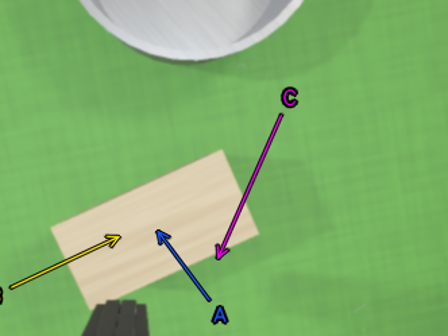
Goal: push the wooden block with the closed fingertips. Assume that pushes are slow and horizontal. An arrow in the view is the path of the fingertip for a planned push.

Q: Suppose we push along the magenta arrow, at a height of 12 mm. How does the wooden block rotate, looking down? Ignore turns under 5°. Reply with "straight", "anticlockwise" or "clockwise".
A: clockwise
